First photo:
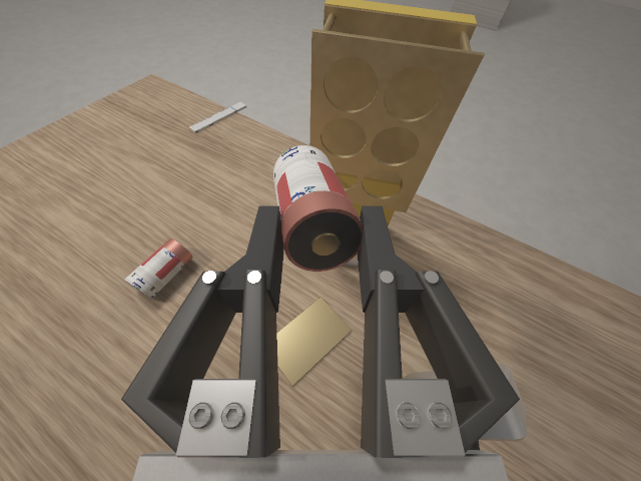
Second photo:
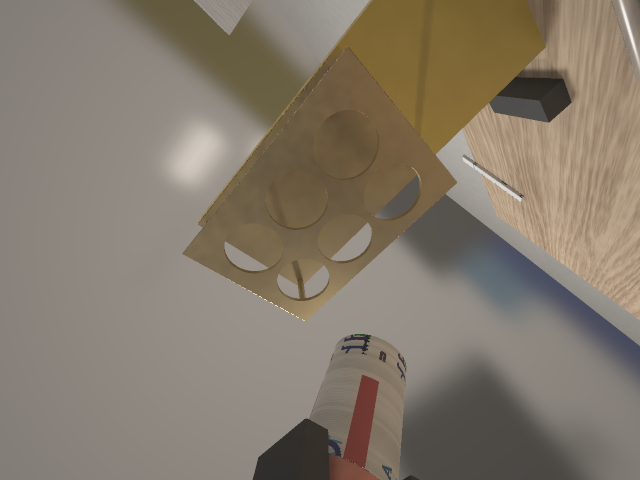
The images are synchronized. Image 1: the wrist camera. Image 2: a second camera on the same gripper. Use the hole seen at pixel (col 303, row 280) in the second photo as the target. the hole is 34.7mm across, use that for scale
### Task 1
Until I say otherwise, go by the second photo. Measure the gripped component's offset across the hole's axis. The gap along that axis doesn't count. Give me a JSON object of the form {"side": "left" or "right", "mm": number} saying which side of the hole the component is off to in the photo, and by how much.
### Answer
{"side": "right", "mm": 23.7}

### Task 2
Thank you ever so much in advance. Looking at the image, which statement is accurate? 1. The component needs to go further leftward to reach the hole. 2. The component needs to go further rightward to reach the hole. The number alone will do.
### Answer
1

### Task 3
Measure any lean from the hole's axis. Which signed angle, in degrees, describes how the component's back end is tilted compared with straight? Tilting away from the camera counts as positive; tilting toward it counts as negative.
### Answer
-8°

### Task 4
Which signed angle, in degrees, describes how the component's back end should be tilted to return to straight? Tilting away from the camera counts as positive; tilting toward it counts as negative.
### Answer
+8°

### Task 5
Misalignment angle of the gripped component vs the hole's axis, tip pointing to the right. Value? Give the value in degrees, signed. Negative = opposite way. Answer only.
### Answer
26

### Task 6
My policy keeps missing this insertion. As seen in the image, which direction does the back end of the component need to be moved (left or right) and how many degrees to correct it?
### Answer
Right, 26 degrees
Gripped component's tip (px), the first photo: (302, 173)
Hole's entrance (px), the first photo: (350, 86)
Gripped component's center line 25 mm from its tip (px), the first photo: (310, 196)
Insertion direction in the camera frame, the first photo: [0.19, -0.82, 0.54]
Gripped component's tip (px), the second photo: (368, 360)
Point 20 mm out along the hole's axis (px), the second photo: (306, 301)
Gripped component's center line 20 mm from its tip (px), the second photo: (360, 401)
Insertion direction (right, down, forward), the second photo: [-0.15, -0.49, 0.86]
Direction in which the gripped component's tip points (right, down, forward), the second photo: [0.33, -0.44, 0.84]
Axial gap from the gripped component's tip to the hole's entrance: 65.1 mm
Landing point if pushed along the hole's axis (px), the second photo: (339, 275)
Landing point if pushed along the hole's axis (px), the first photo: (323, 109)
